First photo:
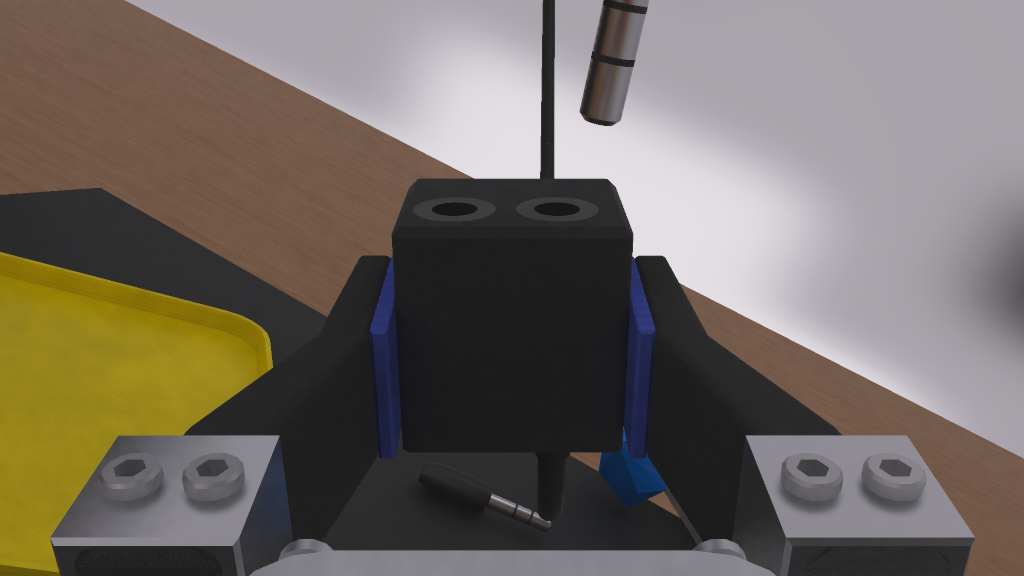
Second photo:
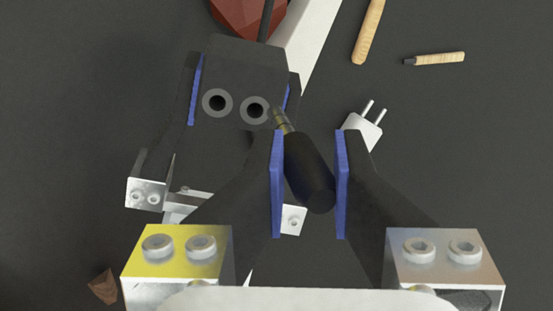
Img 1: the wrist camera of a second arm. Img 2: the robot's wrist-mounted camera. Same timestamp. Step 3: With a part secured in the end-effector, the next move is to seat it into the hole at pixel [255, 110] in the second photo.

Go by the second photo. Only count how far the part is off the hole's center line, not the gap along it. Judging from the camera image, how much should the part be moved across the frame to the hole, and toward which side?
7.5 mm toward the left
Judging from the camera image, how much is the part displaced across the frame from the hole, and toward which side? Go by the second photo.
7.5 mm toward the right
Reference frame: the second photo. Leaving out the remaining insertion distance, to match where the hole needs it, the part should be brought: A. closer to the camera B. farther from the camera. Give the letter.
B
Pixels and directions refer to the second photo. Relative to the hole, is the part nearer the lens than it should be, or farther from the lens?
Nearer
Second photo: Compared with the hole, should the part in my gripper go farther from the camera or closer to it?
It should go farther from the camera.
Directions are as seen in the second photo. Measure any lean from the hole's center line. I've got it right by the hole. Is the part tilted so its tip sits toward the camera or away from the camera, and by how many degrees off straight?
Tip toward the camera, 3°
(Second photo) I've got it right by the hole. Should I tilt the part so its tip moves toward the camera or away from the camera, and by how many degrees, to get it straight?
Tip away from the camera, 3°
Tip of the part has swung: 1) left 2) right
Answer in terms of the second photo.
1
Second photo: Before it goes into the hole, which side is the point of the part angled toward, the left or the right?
It's angled toward the left.
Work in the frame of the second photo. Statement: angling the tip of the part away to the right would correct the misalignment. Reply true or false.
true
